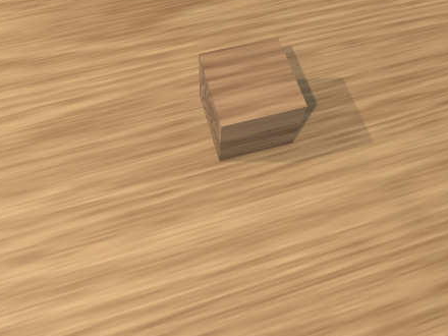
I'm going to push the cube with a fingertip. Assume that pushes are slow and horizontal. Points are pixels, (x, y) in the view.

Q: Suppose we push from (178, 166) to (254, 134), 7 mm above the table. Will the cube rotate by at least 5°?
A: Yes.
